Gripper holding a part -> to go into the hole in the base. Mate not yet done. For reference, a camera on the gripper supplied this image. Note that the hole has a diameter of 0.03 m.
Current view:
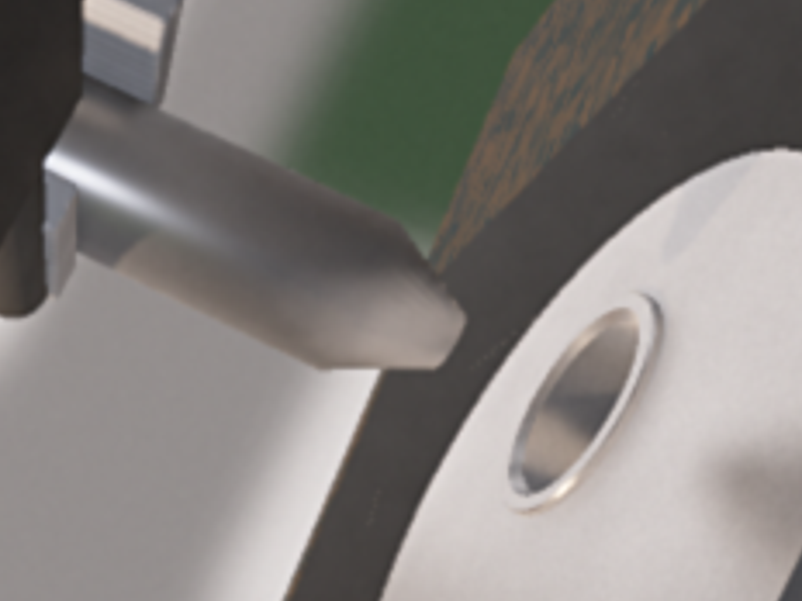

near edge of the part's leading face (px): (455, 343)
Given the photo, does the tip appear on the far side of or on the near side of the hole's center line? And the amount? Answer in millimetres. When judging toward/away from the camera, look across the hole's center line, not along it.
near side, 1.5 mm
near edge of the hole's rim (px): (603, 418)
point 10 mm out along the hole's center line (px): (510, 374)
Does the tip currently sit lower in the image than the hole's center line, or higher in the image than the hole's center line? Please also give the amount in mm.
higher, 0.6 mm
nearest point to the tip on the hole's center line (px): (445, 342)
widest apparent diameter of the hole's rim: 197 px
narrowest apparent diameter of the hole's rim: 69 px
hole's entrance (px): (569, 402)
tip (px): (448, 340)
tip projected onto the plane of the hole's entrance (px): (574, 400)
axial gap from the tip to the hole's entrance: 21.1 mm
